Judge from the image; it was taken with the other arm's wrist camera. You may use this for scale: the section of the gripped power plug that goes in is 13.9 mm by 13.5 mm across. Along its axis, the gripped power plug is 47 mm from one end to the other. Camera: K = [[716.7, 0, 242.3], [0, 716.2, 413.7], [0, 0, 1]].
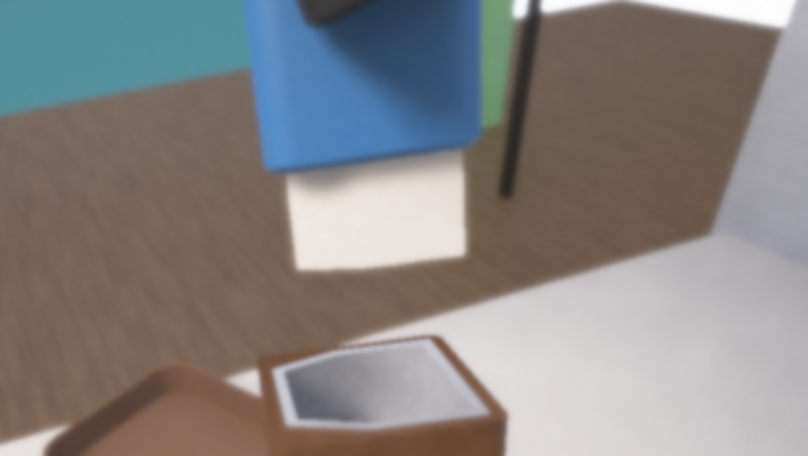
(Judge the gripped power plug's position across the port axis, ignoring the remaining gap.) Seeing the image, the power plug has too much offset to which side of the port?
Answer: The right
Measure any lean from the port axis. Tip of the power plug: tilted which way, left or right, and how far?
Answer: 3° to the right
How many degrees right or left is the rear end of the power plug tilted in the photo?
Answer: 3° left.
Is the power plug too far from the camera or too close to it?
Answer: Too far from the camera, by 8.0 mm.
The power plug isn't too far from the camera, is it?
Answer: Yes, it is.
